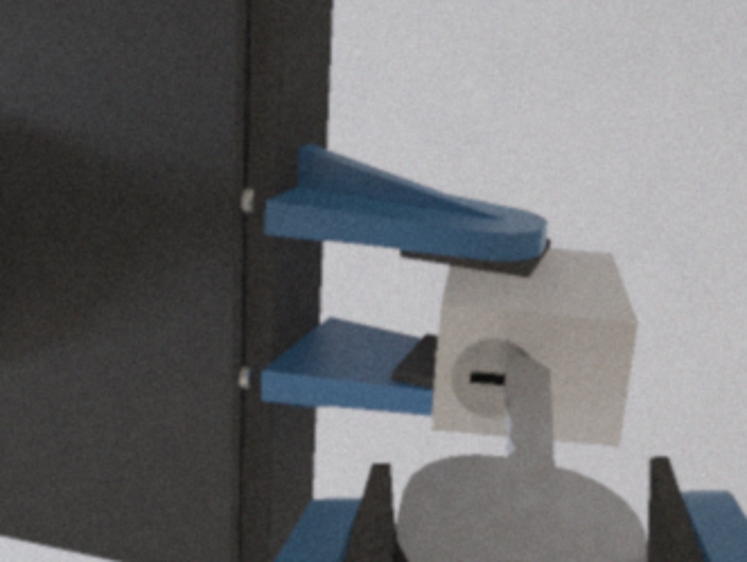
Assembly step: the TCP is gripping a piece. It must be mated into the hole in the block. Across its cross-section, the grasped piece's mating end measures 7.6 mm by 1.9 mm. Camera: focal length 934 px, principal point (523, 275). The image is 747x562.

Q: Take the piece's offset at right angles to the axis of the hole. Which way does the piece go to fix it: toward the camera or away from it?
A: Away from the camera, 3.6 mm.
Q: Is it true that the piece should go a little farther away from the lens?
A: Yes
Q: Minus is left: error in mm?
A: 4.6 mm
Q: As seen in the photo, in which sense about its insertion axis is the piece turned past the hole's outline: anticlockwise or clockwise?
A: clockwise
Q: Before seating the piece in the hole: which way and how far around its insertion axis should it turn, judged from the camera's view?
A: counterclockwise 5°
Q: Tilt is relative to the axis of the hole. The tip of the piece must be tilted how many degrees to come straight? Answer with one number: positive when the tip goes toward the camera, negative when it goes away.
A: -2°
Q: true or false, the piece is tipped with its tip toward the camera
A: true
